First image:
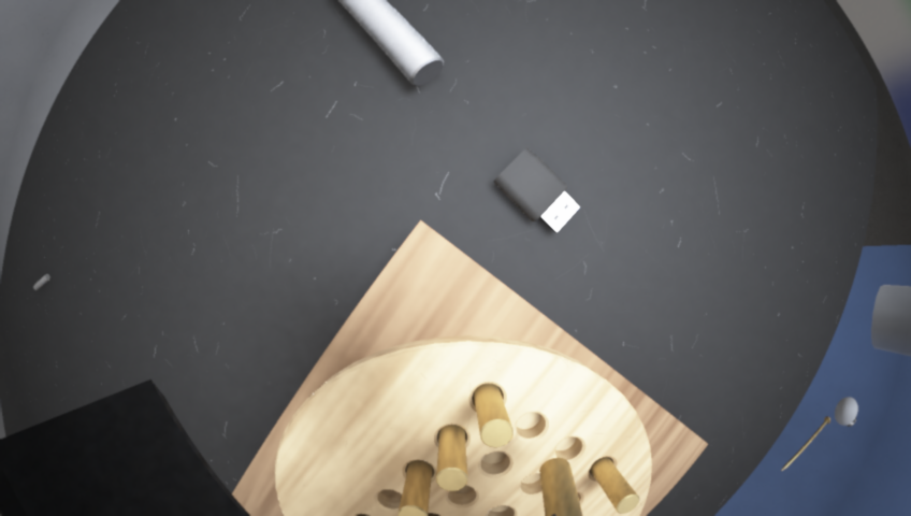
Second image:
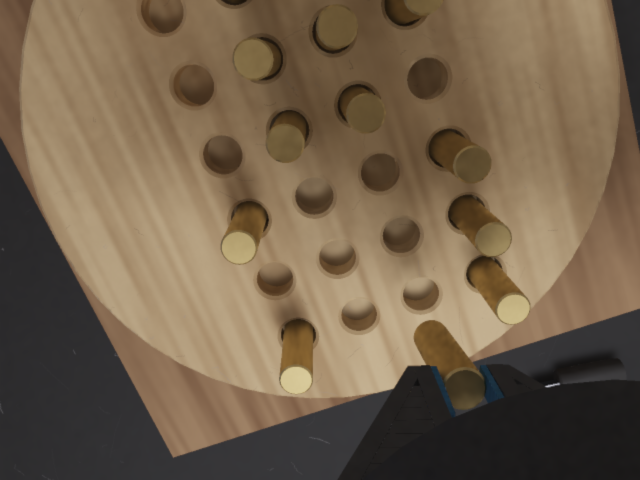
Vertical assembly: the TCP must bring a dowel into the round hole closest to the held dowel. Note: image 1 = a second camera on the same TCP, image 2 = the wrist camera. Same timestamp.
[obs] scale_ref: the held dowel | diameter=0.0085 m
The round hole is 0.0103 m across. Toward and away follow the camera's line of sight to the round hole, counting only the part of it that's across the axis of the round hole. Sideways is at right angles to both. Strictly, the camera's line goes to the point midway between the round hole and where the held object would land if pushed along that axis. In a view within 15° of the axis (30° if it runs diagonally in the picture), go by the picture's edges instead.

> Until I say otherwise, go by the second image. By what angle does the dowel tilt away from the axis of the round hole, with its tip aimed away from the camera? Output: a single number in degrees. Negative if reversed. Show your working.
Tip at (430, 336)
30 mm back along its center line: (462, 387)
If it were straight, that would be at (461, 410)
The difference has a component of 19.9 px nearer to the camera
At about 4.47 px/mm, that's 19.9 / 4.47 = 4.5 mm
Its rear end leans asin(4.5 / 30) = 9° that way, so its tip points further from the camera
Final answer: 9
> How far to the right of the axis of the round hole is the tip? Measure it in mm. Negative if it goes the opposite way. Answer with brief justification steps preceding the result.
Tip at (430, 336), round hole at (421, 295)
Gap along the axis ≈ 23.2 mm
Pushed straight in, it lands at (414, 297)
Its miss has a component of 7.5 px to the left
Scale that way ≈ 3.57 px/mm
Offset = 7.5 / 3.57 = 2.1 mm
Final answer: -2.1
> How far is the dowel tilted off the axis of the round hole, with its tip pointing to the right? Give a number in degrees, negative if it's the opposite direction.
-4
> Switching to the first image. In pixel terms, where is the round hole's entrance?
(531, 426)
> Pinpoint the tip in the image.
(554, 468)
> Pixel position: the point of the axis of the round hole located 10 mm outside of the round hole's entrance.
(538, 441)
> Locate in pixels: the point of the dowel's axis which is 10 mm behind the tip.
(559, 492)
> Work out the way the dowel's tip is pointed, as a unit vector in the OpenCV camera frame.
[0.13, -0.09, 0.99]
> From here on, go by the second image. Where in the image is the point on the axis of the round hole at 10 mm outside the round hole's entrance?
(428, 310)
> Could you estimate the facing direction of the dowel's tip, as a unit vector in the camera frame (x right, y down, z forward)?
[-0.01, -0.15, 0.99]
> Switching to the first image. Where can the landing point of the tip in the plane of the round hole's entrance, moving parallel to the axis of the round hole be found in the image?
(536, 429)
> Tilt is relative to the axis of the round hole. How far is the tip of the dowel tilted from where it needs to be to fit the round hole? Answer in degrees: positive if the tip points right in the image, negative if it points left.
+9°
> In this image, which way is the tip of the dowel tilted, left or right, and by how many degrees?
Right, 9 degrees
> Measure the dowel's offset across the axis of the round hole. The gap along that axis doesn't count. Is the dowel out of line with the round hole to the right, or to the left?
right
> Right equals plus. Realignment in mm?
-0.9 mm
